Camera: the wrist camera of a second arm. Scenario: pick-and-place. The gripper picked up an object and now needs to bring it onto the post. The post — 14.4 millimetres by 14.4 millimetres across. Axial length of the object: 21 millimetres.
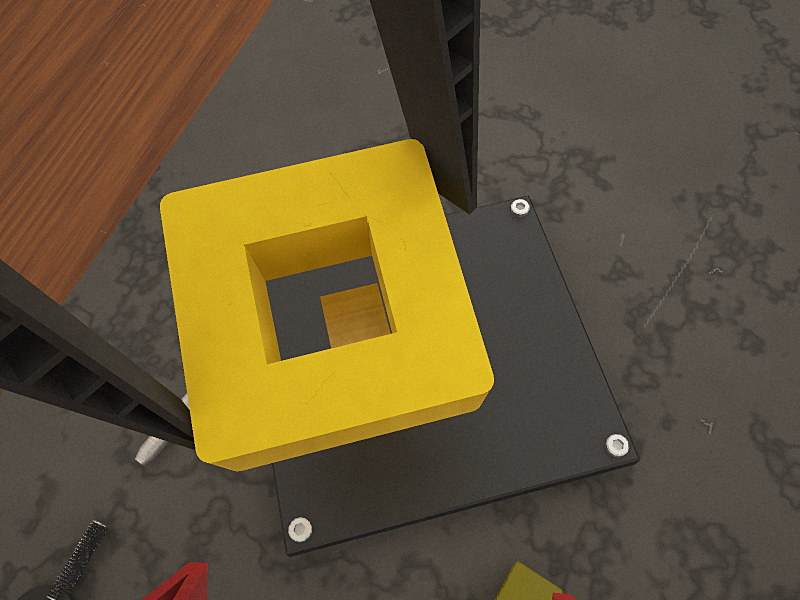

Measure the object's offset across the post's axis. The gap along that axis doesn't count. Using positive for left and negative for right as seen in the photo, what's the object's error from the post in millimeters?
+6 mm
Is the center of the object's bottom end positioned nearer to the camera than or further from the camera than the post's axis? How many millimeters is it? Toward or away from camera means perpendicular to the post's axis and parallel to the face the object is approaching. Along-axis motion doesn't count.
nearer, 1 mm
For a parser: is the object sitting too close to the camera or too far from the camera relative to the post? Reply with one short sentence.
It is too close to the camera.
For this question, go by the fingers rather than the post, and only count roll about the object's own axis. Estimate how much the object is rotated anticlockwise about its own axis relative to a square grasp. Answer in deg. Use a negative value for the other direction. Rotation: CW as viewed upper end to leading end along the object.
-30
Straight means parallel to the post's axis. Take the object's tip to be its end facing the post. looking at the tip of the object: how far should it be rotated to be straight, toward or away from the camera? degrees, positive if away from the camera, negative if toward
-9°
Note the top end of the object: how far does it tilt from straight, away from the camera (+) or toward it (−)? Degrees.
-9°
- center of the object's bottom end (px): (330, 318)
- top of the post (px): (354, 315)
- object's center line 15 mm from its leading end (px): (322, 297)
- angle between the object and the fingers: 17°
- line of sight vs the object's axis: 18°
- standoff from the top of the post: 4 mm
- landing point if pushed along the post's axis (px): (333, 326)
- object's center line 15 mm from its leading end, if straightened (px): (320, 288)
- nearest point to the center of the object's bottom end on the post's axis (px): (352, 307)
